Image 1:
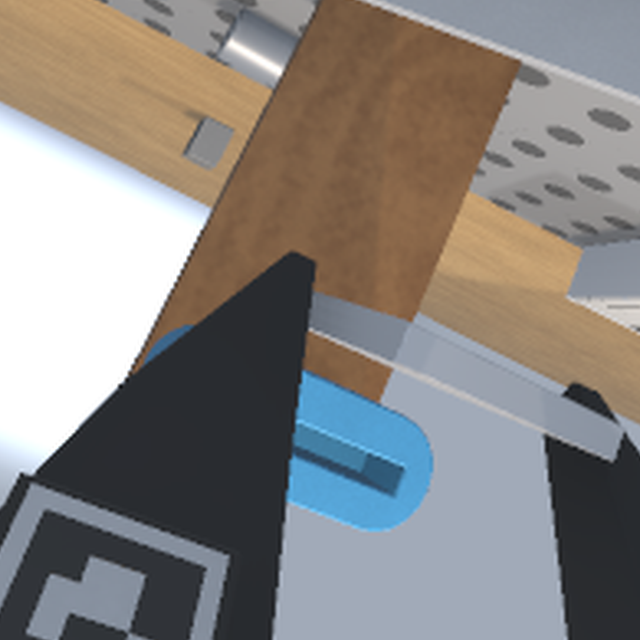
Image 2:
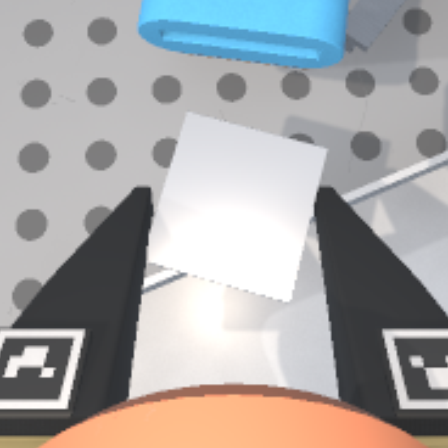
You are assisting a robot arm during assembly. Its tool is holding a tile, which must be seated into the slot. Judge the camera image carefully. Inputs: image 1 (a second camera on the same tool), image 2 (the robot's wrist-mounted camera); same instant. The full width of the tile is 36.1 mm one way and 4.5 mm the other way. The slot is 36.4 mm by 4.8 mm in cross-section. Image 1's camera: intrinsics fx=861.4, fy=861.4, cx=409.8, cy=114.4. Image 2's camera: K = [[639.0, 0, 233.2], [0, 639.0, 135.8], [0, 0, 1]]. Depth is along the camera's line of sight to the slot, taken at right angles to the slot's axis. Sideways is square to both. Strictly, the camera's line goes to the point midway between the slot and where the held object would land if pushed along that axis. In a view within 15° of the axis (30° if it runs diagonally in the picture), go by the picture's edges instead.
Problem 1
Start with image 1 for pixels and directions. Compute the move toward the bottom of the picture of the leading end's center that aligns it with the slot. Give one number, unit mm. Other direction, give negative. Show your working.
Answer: Leading end at (357, 335), slot at (310, 444)
Gap along the axis ≈ 15.2 mm
Pushed straight in, it lands at (323, 324)
Its miss has a component of 112.8 px toward the top of the picture
Scale that way ≈ 6.33 px/mm
Offset = 112.8 / 6.33 = 17.8 mm
Answer: 17.8
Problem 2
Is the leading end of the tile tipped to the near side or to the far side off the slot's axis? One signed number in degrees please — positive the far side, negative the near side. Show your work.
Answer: If it were straight, the tile would be seen about 24° from end-on
It's seen about 32° from end-on
Its back end leans 32 - 24 = 8° to the far side, so its leading end points to the near side
Answer: -8
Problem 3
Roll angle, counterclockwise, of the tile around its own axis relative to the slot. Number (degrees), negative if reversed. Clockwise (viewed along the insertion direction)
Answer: 1
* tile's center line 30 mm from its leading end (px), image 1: (477, 381)
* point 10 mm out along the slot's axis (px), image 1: (331, 459)
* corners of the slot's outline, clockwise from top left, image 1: (219, 388), (406, 468), (394, 496), (205, 418)
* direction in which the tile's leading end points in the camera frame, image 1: [-0.54, 0.03, 0.84]
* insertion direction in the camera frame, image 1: [-0.43, 0.11, 0.89]
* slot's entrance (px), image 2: (240, 44)
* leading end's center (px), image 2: (256, 131)
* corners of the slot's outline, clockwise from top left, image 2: (160, 30), (320, 50), (317, 58), (162, 38)
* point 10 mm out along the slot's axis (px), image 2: (234, 85)
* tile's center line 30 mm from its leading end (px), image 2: (224, 247)
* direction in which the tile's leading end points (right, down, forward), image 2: [0.27, -0.93, 0.25]
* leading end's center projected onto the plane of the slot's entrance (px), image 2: (263, 74)
